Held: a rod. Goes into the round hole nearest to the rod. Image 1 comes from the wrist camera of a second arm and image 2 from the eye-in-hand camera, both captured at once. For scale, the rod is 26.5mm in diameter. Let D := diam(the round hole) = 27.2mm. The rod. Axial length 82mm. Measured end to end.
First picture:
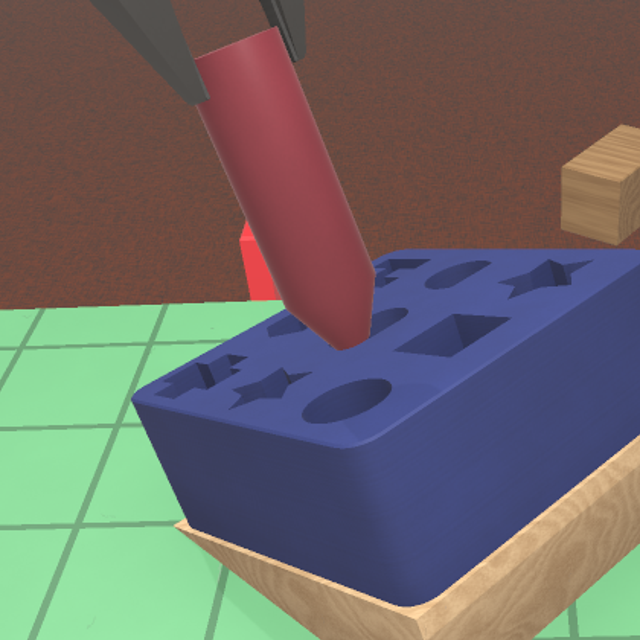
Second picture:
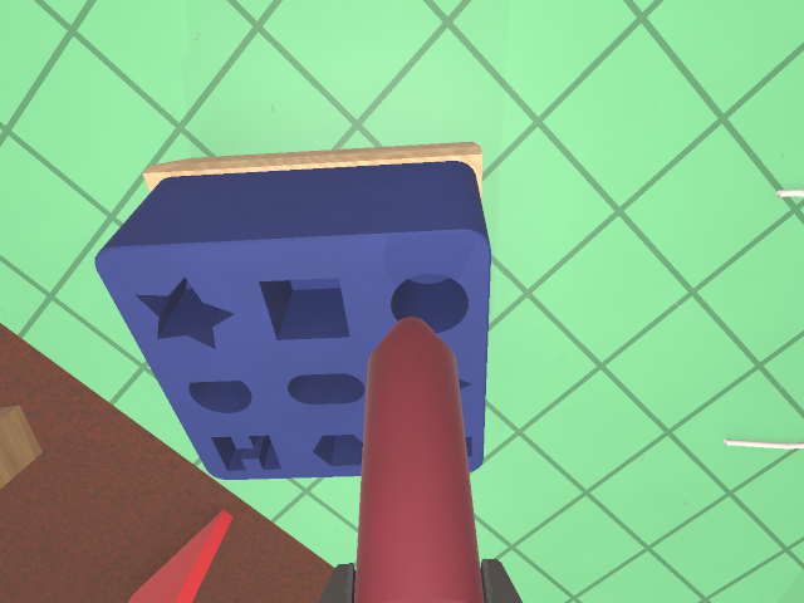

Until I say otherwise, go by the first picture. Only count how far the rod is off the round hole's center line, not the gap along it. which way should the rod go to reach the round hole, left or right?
left
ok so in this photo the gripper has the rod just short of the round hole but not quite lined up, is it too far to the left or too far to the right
too far to the right
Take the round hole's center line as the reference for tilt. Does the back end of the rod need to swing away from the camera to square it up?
No
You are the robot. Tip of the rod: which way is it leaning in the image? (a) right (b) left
a
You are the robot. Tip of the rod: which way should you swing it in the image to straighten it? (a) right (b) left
b
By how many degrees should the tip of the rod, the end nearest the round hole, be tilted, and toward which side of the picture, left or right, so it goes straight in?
3° to the left
